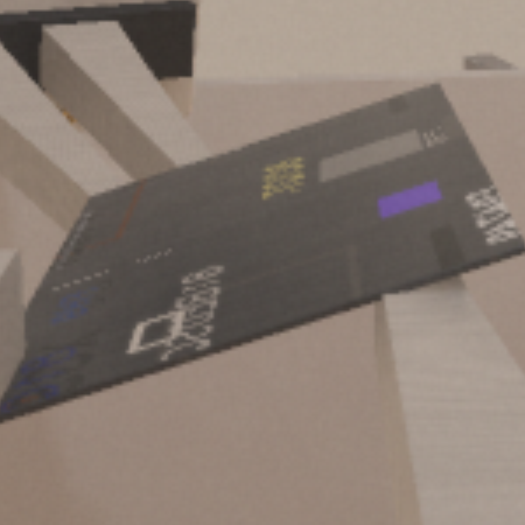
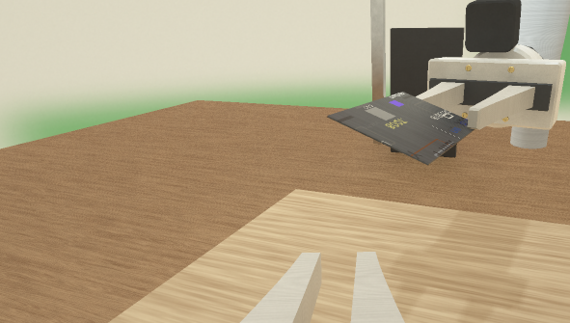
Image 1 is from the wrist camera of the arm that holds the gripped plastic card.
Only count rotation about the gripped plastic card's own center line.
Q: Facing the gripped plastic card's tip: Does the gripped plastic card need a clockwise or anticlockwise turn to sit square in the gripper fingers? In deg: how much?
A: anticlockwise, 17.7 degrees
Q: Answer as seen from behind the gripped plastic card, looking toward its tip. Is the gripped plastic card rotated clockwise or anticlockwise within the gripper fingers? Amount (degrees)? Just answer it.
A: anticlockwise, 17.7 degrees
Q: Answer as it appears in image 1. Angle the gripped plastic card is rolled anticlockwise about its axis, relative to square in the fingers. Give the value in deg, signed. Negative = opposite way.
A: 17.7
